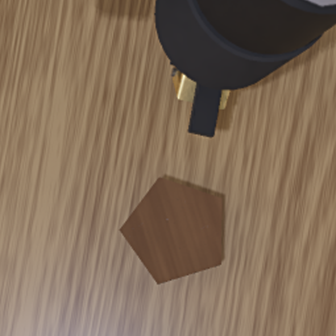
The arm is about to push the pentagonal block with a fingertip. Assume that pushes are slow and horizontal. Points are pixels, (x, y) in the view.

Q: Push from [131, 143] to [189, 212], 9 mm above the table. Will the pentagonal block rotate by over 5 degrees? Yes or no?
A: Yes
